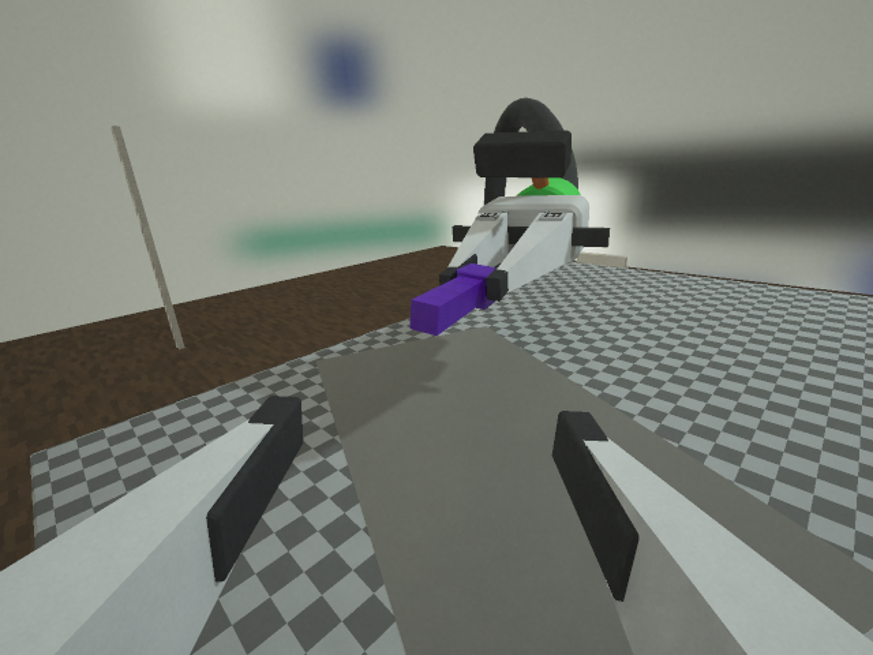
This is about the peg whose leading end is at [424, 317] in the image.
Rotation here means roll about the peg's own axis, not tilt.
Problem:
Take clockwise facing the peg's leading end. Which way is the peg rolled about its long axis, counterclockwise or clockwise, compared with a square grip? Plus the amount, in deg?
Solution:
clockwise, 7°
